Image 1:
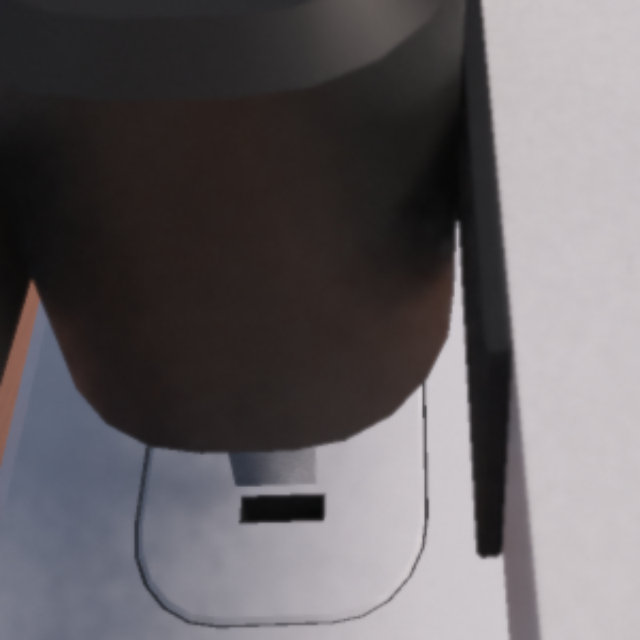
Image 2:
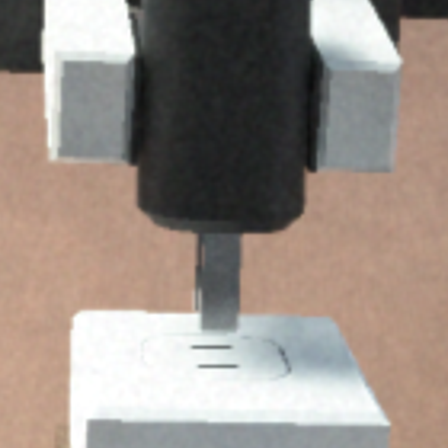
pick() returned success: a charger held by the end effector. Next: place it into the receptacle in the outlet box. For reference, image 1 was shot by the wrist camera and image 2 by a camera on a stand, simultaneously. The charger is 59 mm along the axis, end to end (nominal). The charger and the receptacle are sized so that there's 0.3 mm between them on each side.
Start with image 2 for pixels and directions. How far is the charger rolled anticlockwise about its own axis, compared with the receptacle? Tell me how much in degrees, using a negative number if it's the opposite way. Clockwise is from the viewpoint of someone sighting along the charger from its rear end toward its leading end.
0
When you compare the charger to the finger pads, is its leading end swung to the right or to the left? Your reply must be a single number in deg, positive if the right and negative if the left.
+1
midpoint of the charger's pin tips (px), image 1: x=282, y=398
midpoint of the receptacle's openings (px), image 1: x=287, y=430
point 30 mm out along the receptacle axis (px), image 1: x=256, y=241
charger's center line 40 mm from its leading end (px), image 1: x=233, y=97
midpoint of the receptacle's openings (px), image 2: x=214, y=356
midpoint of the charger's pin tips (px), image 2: x=215, y=321
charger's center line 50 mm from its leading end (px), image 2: x=226, y=22
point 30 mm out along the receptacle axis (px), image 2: x=220, y=178
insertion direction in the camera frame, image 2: [-0.03, 1.00, 0.08]
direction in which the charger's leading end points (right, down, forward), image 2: [-0.03, 1.00, 0.08]
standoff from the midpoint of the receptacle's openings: 6 mm
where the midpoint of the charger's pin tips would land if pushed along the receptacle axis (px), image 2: x=214, y=356
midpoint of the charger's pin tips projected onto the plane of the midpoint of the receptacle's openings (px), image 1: x=287, y=430
